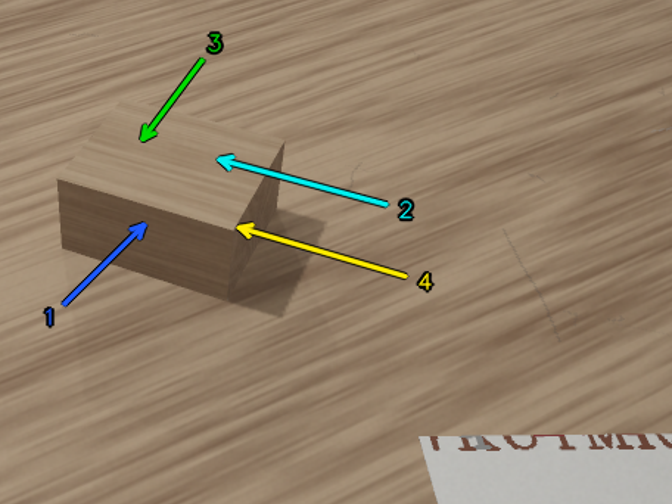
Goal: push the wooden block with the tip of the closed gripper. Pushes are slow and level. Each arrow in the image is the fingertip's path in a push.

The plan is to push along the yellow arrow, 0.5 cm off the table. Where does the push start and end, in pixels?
From (405, 276) to (239, 227)

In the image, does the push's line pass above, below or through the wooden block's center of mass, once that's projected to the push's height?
Through it

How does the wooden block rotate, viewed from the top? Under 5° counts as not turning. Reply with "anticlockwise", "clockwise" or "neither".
neither
